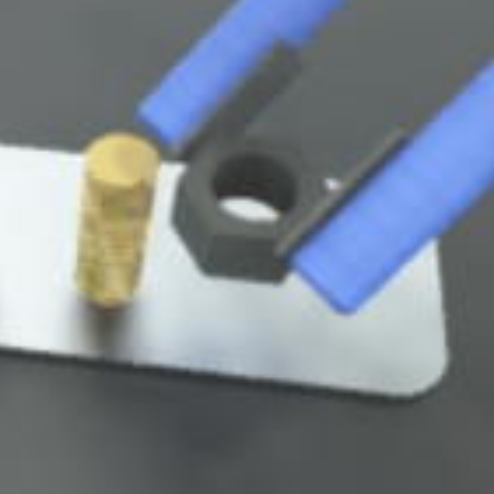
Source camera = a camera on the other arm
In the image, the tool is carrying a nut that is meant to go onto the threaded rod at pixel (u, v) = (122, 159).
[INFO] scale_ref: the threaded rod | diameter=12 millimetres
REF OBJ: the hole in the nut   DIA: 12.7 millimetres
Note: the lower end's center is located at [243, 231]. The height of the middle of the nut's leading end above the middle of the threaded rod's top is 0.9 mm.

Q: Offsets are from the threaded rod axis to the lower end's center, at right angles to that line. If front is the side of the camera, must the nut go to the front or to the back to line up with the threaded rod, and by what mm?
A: To the back, 11.8 mm.
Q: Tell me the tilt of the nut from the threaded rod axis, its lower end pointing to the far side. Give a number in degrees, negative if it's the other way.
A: 2
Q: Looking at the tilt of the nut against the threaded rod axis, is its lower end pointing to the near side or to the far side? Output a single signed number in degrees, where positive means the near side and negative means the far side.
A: -2
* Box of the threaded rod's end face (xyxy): [85, 133, 158, 185]
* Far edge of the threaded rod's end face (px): [128, 134]
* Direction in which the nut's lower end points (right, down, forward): [0.02, 0.59, 0.81]
